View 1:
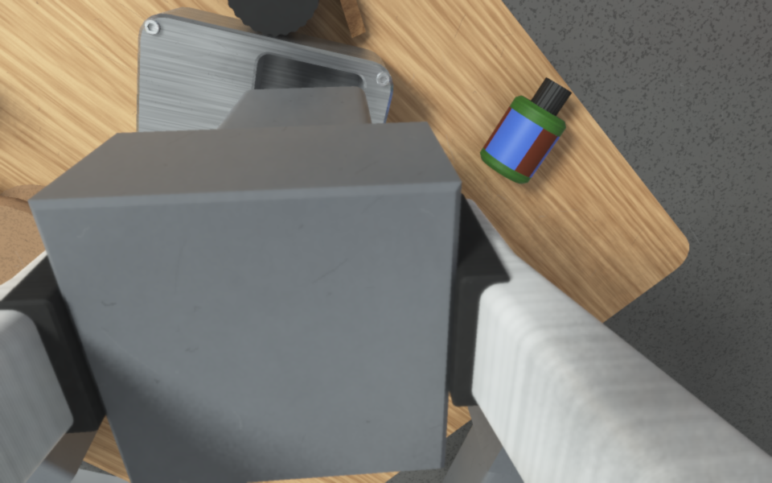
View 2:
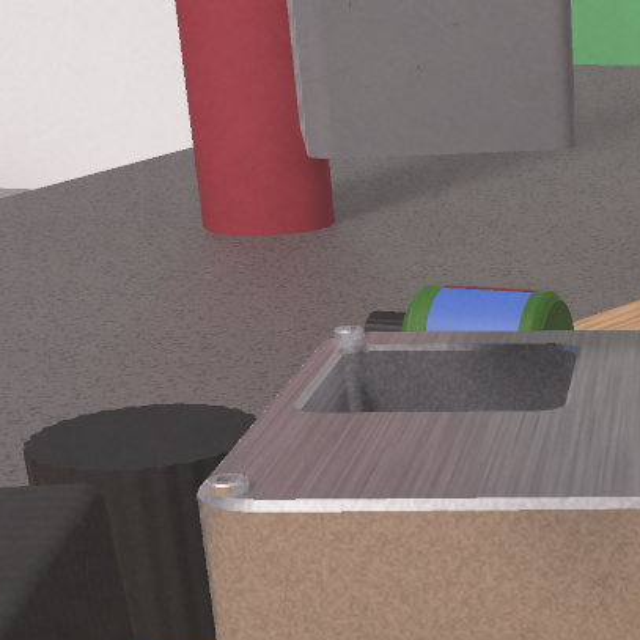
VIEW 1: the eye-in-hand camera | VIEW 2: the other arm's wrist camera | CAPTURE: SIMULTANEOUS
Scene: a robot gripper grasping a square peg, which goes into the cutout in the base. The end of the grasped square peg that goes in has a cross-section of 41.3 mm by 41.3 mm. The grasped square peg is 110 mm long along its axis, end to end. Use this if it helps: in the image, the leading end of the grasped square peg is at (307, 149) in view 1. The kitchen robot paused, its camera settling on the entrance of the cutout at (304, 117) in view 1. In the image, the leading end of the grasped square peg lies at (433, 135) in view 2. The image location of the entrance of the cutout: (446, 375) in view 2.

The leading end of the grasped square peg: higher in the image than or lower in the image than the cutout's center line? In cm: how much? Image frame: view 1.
Lower, 0.07 cm

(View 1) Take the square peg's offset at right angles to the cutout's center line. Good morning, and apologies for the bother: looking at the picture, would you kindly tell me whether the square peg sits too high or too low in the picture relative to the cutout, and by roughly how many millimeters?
Too low, by 0.7 mm

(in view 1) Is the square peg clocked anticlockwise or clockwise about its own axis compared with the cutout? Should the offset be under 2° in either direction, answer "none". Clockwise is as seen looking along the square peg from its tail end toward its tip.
Anticlockwise

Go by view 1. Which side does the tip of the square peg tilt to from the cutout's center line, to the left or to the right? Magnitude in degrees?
Right, 1°

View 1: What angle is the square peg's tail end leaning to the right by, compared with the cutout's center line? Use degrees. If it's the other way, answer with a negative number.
-1

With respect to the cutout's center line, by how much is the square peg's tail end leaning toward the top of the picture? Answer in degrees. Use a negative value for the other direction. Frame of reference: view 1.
0

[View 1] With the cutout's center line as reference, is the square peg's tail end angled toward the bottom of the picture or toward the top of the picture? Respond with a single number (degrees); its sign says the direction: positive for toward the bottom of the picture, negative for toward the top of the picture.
0

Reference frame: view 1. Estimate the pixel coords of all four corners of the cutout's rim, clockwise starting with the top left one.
(258, 52), (366, 76), (345, 175), (245, 156)

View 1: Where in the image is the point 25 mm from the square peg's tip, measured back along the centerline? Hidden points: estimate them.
(303, 174)

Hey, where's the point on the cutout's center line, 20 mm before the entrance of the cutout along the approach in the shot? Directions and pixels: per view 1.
(302, 131)

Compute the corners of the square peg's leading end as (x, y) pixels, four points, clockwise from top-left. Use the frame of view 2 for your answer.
(298, 124), (537, 115), (580, 148), (309, 159)

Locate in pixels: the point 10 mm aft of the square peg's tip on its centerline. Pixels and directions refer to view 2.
(428, 72)

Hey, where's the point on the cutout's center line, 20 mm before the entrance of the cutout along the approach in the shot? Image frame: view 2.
(438, 258)

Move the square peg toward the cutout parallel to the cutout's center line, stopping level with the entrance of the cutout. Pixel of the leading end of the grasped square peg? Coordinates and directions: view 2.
(449, 371)

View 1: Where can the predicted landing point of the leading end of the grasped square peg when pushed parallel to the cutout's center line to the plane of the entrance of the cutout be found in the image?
(311, 119)

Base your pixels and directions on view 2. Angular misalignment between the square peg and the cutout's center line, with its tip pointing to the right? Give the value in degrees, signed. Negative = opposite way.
0
